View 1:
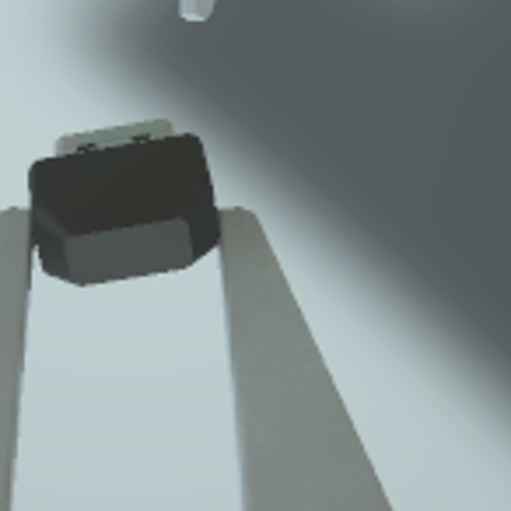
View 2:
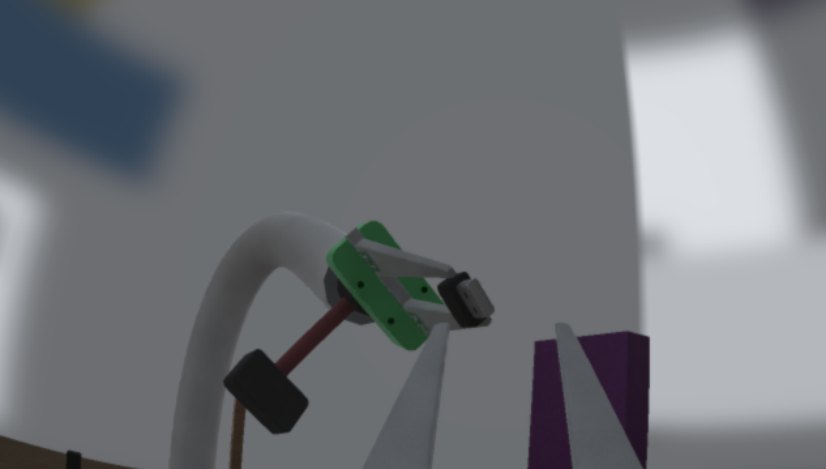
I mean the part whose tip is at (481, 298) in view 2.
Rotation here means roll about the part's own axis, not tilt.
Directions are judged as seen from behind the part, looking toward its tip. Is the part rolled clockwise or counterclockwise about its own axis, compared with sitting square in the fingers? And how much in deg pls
Counterclockwise, 9°
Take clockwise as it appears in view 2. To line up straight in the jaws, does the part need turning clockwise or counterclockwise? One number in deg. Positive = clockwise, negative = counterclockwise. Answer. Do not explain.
-9
